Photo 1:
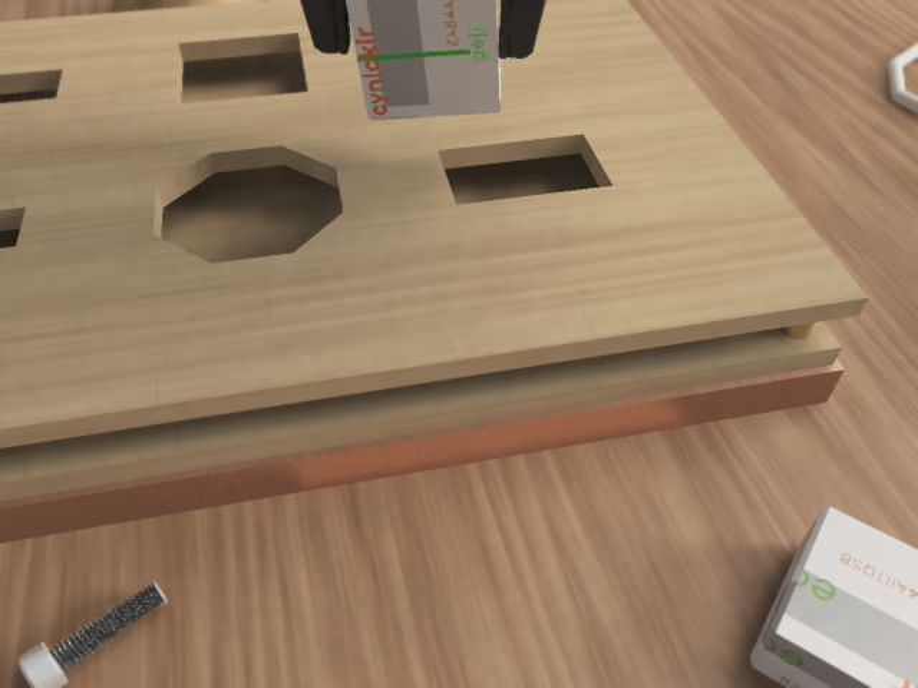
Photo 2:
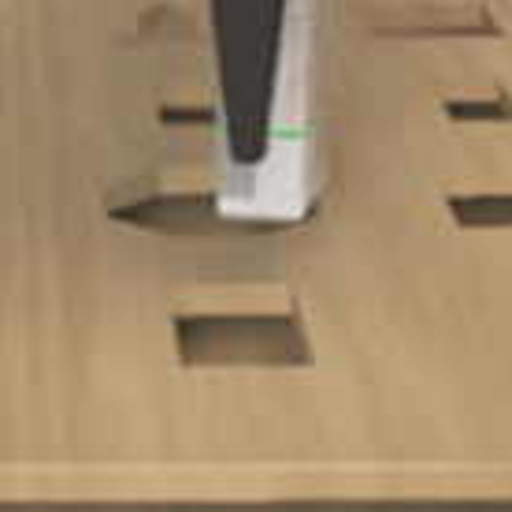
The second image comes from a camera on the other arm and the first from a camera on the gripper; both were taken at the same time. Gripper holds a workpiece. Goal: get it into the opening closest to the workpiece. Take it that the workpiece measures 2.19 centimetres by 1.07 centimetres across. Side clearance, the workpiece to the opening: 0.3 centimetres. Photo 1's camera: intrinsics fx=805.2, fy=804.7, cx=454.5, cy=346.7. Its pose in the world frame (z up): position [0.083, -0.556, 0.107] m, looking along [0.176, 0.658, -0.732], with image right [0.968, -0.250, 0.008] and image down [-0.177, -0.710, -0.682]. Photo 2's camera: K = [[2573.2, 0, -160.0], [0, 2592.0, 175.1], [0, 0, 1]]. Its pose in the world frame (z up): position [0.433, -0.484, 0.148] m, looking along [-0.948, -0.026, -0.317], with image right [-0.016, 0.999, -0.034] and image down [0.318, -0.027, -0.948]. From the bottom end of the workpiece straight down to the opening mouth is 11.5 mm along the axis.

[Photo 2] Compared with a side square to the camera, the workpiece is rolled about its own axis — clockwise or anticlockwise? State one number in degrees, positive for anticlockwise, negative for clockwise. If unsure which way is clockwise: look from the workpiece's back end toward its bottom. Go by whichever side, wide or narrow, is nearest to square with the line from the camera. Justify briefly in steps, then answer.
Across its bottom, its midline runs from (237, 198) to (307, 202)
Square to the camera, that would run from (237, 200) to (307, 201)
So it's rolled about 8° clockwise
Answer: -8

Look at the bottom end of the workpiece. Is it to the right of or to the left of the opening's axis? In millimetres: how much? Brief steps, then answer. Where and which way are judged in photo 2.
Bottom at (272, 200), opening at (238, 324)
Gap along the axis ≈ 11.5 mm
Pushed straight in, it lands at (270, 282)
Its miss has a component of 31.6 px to the right
Scale that way ≈ 7.76 px/mm
Offset = 31.6 / 7.76 = 4.1 mm
Answer: right, 4.1 mm

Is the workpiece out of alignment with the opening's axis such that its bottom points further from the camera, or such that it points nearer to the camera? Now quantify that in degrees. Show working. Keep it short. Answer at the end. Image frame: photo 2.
If it were straight, the workpiece would be seen about 71° from end-on
It's seen about 76° from end-on
Its back end leans 76 - 71 = 5° further from the camera, so its bottom points nearer to the camera
Answer: nearer, 5 degrees

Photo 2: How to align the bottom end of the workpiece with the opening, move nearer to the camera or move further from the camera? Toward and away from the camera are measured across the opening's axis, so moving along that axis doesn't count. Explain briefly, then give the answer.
Photo 2: bottom at (272, 200), opening at (238, 324)
Photo 1: bottom at (436, 101), opening at (523, 167)
Let g be the gap along the axis, d the offset away from photo 2's camera, and s the offset to the right in photo 2
s ≈ 4.1 mm
In photo 2 it looks 16.2 mm out along the axis: 0.93 g + 0.37 d = 16.2
In photo 1 it looks -15.6 mm across the axis (right is positive): -0.98 d - 0.22 s = -15.6
Solving: g = 11.5 mm, d = 15.0 mm
Answer: nearer

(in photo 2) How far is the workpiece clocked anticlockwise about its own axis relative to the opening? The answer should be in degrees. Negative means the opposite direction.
-14

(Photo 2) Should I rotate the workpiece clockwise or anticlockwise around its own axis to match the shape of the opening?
anticlockwise
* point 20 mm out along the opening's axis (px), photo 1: (532, 61)
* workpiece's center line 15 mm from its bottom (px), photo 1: (426, 15)
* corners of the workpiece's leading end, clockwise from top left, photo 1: (379, 90), (496, 83), (496, 112), (373, 120)
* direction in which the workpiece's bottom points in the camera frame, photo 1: [0.09, 0.67, 0.74]
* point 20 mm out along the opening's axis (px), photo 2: (240, 175)
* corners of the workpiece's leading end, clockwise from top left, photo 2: (249, 181), (317, 185), (296, 221), (224, 217)
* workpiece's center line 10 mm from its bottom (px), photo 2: (273, 125)
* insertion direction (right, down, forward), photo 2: [0.03, 0.95, 0.32]
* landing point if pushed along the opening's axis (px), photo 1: (436, 159)
